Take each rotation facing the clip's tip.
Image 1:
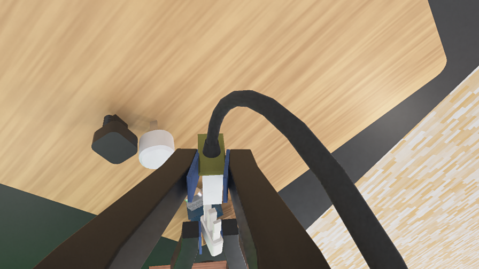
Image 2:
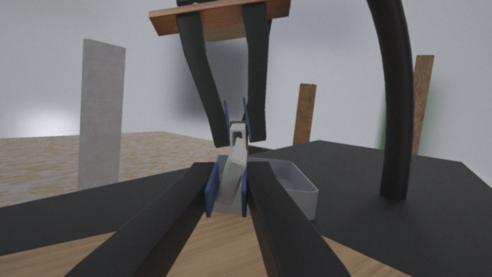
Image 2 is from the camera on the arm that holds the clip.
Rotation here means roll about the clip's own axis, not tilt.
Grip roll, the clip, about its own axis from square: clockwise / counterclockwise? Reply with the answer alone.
counterclockwise
